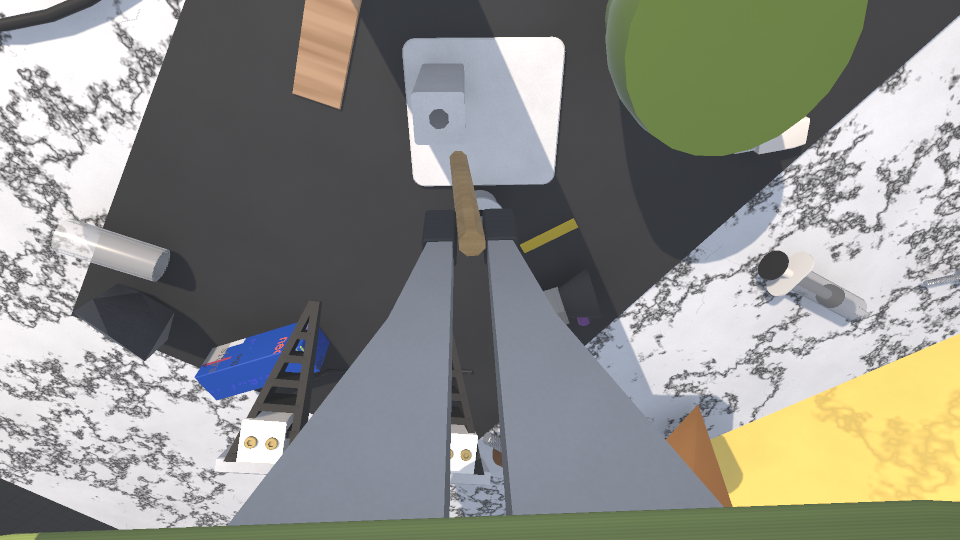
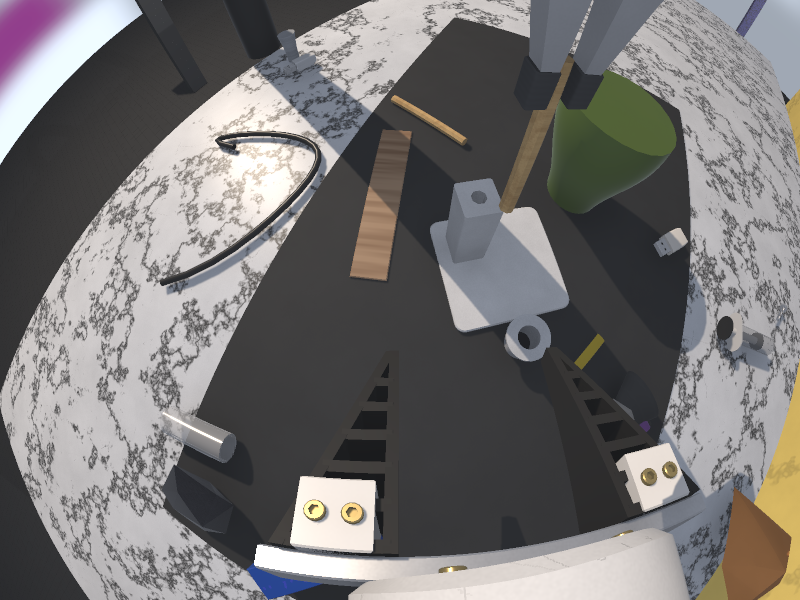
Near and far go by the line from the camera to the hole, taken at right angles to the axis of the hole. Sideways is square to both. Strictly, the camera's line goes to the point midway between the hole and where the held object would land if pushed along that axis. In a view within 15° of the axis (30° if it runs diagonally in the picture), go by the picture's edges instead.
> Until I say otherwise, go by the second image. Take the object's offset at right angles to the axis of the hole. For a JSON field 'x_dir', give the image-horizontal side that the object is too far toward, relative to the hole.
right

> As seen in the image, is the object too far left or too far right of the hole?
Too far right

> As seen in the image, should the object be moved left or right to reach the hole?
Left

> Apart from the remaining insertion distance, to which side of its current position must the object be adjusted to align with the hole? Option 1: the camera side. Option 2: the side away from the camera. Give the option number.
2

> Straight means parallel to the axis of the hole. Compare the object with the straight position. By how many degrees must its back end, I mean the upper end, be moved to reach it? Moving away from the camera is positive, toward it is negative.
-6°

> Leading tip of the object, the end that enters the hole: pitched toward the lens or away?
Toward the lens

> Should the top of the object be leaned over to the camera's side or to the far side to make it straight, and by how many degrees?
To the camera's side, 6 degrees.
